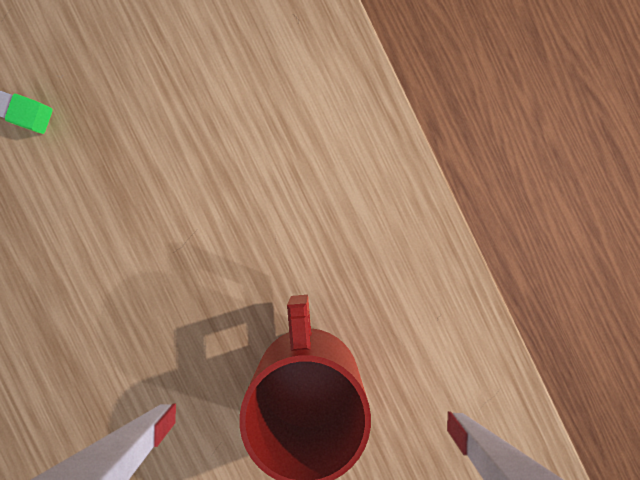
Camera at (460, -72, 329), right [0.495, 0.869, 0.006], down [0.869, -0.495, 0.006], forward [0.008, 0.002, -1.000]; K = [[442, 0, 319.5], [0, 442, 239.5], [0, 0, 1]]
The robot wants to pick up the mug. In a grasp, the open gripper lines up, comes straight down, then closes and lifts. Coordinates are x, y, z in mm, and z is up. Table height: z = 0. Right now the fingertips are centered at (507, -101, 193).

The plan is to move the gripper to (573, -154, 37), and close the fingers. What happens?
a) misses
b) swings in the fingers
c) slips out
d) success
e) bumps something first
c

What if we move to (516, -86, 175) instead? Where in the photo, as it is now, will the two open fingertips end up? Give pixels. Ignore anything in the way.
(241, 393) and (479, 400)

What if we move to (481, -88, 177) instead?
(186, 310) and (428, 317)

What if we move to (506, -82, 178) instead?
(236, 365) and (478, 372)

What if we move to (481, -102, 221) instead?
(78, 367) and (419, 377)

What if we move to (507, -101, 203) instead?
(165, 424) and (455, 433)
